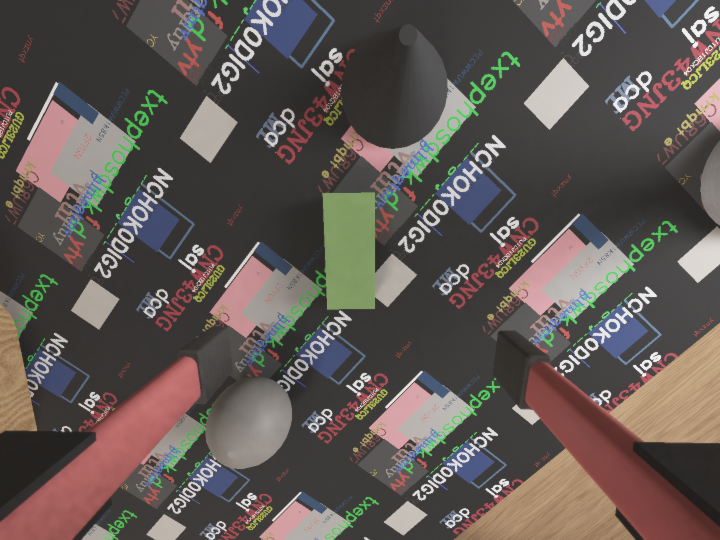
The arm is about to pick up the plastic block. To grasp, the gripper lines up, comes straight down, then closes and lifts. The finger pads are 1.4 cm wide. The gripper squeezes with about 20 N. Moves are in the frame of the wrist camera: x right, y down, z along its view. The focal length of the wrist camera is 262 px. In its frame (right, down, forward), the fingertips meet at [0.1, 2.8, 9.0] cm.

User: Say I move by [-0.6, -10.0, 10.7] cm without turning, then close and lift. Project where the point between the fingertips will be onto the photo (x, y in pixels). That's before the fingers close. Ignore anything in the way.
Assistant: [352, 174]

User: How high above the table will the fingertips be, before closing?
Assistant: 0.8 cm

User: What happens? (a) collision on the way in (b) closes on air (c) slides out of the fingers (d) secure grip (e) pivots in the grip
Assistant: b

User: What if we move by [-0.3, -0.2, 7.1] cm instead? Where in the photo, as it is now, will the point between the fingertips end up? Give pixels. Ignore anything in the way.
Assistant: [356, 311]

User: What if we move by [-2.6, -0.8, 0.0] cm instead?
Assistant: [285, 327]

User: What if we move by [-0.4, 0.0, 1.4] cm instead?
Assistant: [351, 340]

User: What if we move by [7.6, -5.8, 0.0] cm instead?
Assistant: [583, 183]

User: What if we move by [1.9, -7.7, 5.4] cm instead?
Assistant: [396, 180]

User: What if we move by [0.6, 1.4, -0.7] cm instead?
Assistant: [382, 402]

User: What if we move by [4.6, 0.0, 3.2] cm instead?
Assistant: [460, 330]

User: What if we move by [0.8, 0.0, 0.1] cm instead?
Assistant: [385, 350]
